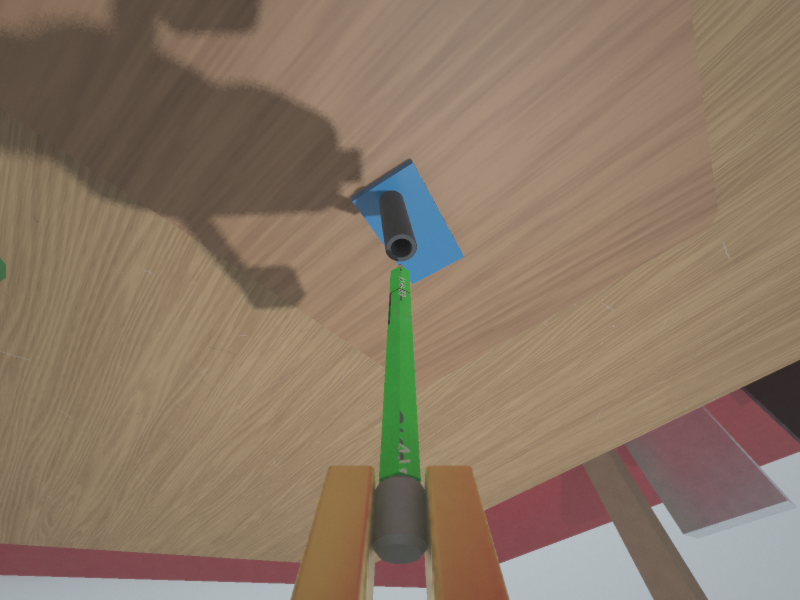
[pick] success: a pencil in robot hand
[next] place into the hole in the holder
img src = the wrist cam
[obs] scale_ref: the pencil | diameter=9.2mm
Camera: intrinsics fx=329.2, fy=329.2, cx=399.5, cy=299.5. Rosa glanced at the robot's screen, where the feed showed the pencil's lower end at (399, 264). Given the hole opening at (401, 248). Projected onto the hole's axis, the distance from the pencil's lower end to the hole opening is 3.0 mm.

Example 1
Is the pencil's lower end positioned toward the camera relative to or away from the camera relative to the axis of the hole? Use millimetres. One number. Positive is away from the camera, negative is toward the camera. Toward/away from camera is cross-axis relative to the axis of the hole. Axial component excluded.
+6.5

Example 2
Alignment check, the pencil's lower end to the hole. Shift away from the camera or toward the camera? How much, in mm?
toward, 6.5 mm

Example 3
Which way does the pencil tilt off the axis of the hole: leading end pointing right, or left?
right

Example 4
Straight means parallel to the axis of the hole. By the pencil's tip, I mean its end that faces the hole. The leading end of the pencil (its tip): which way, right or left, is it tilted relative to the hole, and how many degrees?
Right, 5°

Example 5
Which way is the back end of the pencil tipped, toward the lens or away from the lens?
Toward the lens

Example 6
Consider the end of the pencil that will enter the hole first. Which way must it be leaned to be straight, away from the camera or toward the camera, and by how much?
Toward the camera, 10°

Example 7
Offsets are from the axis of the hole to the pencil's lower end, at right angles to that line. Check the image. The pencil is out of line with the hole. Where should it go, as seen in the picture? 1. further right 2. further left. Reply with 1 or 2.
1

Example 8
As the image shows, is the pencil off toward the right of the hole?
No

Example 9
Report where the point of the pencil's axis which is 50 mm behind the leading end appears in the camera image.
(399, 328)

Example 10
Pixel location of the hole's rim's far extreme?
(403, 257)

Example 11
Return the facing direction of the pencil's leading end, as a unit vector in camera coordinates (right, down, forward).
[0.00, -0.51, 0.86]

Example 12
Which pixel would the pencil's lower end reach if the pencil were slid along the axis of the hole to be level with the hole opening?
(399, 261)

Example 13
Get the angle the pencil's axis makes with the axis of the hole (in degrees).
11 deg
